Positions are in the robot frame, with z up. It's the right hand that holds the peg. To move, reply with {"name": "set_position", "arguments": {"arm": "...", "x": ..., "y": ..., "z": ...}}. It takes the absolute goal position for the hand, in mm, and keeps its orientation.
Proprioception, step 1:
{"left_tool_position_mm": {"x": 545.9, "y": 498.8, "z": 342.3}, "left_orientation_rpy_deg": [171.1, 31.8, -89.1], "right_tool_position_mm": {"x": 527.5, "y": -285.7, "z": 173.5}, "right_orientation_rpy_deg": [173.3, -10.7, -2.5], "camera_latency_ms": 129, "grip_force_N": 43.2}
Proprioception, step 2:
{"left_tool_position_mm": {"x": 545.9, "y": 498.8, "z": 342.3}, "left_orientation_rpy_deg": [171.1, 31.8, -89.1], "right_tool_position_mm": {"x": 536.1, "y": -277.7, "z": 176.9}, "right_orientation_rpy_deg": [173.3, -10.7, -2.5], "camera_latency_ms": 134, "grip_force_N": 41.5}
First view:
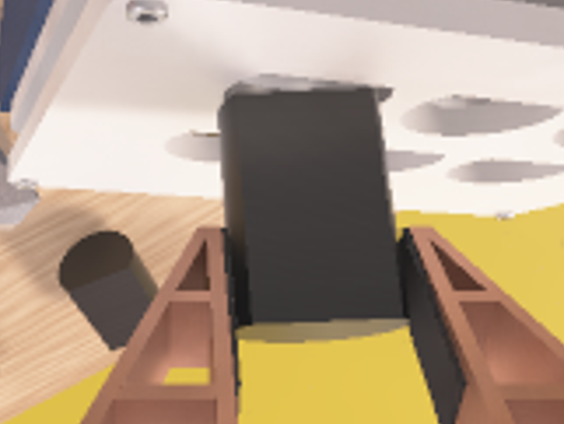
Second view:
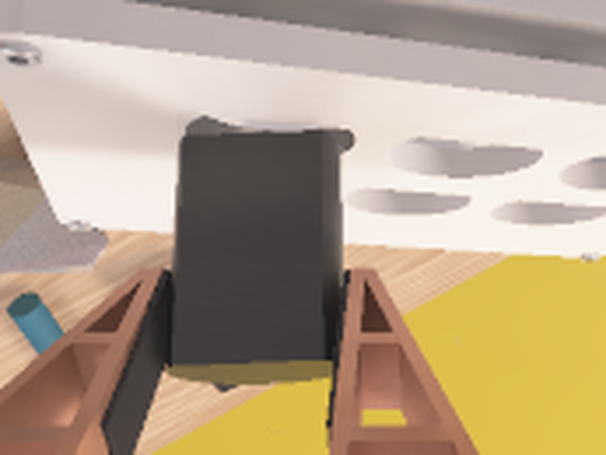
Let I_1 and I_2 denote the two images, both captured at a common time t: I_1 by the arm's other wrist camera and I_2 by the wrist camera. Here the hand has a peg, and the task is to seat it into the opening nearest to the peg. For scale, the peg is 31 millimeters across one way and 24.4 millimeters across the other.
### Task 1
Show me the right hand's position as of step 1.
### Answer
{"x": 527.5, "y": -285.7, "z": 173.5}
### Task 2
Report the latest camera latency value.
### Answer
134 ms
